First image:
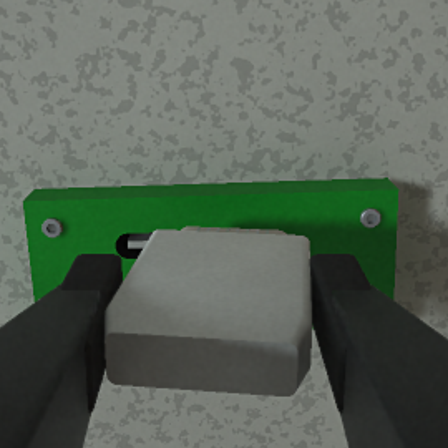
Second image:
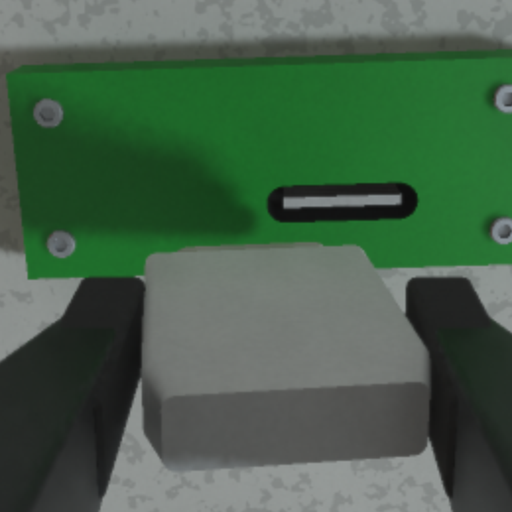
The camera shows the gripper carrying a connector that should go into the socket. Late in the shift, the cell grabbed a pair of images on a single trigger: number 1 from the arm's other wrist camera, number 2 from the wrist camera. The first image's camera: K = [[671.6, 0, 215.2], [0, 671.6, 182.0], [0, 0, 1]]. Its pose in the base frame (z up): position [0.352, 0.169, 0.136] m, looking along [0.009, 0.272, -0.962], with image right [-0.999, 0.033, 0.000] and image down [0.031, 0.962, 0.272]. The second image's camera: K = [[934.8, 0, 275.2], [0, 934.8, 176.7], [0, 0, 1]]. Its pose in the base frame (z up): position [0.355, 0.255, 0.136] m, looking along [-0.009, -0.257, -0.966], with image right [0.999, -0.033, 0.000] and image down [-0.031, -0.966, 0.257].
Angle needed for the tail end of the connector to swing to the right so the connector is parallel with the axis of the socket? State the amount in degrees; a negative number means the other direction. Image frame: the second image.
-7.0

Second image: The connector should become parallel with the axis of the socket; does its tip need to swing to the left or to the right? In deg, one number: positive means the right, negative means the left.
7.0

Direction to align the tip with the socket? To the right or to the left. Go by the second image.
right

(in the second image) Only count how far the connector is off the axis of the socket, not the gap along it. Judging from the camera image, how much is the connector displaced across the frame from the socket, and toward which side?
13.1 mm toward the left

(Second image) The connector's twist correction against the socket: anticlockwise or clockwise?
The twist correction is anticlockwise.

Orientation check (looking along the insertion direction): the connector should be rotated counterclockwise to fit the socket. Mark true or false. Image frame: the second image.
True

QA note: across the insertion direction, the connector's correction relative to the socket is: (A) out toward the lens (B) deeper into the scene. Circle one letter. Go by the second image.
A

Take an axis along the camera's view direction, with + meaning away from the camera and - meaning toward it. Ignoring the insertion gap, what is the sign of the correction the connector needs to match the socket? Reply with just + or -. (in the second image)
-
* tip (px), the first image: (233, 240)
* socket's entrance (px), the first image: (168, 244)
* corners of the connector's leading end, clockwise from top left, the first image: (178, 225), (290, 230), (289, 254), (178, 249)
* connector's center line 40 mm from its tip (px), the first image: (203, 351)
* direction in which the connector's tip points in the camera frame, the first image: [0.12, -0.27, 0.95]
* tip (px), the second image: (250, 261)
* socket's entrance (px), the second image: (342, 202)
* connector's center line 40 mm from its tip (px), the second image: (292, 408)
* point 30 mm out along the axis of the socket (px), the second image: (360, 279)
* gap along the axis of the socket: 10.5 mm
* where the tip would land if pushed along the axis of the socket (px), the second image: (252, 236)
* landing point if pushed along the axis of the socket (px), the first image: (232, 221)
